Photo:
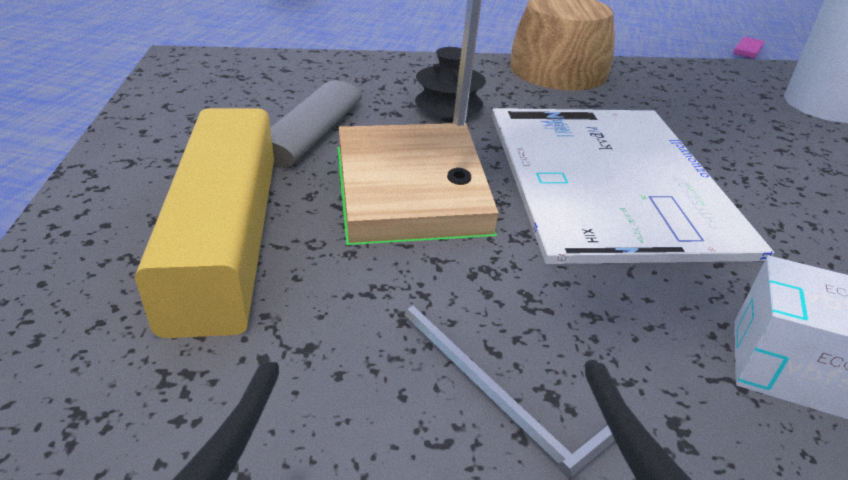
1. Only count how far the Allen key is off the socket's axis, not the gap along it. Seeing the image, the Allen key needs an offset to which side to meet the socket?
The right
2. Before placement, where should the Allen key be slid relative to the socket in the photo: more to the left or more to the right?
It should be slid more to the right.
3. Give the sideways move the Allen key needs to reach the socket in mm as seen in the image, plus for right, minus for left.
+3.2 mm
